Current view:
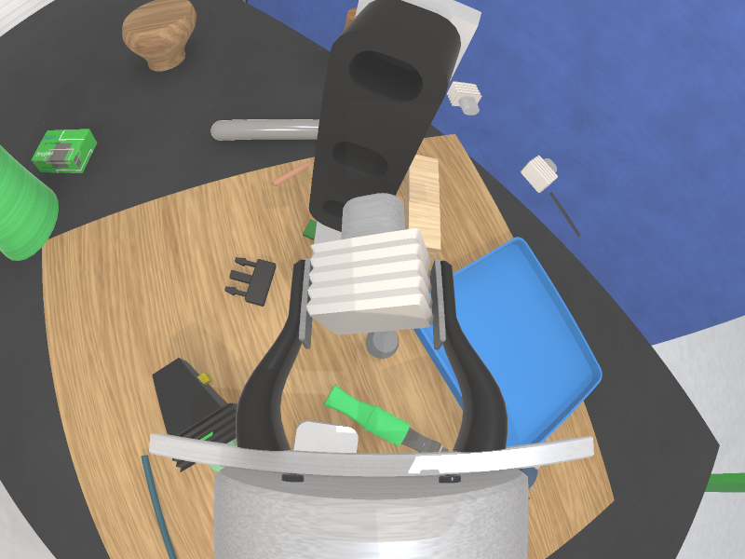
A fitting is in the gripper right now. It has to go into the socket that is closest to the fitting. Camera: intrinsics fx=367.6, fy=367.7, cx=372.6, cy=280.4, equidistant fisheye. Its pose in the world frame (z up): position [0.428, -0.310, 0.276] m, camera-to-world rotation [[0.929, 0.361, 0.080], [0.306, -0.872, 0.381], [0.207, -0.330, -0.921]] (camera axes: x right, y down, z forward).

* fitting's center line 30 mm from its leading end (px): [372, 290]
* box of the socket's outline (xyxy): [332, 141, 388, 177]
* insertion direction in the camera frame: [0.31, -0.87, 0.38]
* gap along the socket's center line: 15.4 mm
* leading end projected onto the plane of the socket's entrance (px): [386, 173]
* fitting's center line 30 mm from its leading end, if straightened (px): [342, 286]
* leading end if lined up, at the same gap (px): [344, 192]
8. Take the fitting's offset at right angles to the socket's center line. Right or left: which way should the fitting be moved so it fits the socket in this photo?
left
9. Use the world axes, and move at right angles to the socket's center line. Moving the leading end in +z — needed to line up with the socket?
yes
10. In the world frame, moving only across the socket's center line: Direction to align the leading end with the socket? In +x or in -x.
-x
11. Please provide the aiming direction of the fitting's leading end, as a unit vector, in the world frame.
[-0.29, 0.95, -0.08]
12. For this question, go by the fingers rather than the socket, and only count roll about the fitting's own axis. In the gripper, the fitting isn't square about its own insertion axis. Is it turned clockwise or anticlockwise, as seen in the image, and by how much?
anticlockwise, 17°
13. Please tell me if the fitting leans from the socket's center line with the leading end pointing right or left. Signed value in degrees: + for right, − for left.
-17
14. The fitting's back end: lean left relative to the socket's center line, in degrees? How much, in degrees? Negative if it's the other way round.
-17
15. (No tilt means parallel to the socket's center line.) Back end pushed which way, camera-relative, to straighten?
Away from the camera.
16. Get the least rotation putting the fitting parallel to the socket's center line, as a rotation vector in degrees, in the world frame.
[5, 0, -17]
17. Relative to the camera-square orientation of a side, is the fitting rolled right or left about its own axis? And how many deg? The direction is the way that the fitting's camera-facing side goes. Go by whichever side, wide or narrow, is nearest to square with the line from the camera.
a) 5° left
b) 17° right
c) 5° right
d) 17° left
d
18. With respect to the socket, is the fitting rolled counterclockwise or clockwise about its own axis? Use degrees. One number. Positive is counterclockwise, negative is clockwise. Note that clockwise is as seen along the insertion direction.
30
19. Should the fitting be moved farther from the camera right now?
No
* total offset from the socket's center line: 10.7 mm
